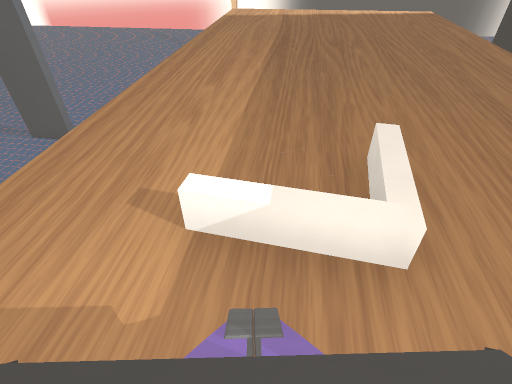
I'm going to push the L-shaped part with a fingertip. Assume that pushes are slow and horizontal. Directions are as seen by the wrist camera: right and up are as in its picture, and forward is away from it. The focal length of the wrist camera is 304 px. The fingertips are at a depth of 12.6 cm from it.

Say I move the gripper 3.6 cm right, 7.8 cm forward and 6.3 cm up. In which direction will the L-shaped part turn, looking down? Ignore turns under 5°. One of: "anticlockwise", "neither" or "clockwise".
clockwise

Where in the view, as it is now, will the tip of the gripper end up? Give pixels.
(308, 175)

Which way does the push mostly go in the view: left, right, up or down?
up

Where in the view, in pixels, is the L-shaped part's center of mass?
(337, 198)
